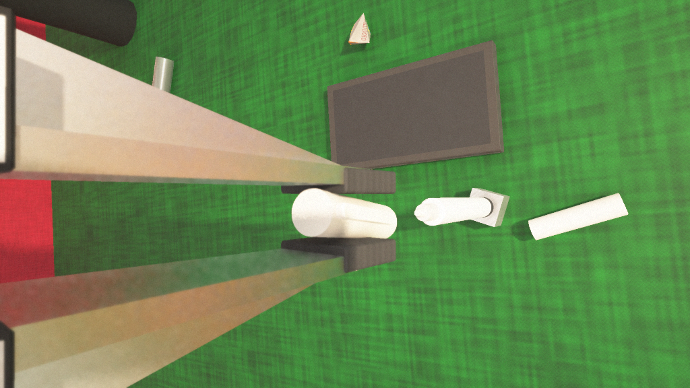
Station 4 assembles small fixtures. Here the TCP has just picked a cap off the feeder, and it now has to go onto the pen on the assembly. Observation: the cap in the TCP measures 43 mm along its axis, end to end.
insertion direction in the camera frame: [0.56, 0.00, 0.83]
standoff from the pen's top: 20.3 mm
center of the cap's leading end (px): [381, 222]
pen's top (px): [416, 213]
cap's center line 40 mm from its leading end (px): [318, 213]
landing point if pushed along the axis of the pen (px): [407, 219]
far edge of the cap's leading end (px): [365, 223]

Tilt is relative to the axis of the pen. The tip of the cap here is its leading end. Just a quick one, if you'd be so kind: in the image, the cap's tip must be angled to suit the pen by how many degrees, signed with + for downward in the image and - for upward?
-5.6°

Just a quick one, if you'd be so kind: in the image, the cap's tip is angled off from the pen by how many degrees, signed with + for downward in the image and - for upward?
+5.6°
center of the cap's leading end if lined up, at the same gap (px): [391, 215]
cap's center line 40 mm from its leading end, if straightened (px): [303, 231]
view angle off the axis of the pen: 23.5 deg

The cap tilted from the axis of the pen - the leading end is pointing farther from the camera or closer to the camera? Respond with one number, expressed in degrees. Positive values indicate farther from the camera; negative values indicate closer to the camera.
7.3

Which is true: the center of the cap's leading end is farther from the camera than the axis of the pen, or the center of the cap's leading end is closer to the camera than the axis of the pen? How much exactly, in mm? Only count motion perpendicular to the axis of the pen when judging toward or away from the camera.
farther, 4.2 mm

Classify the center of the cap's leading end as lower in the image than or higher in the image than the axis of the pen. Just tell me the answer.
lower
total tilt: 9.1 deg
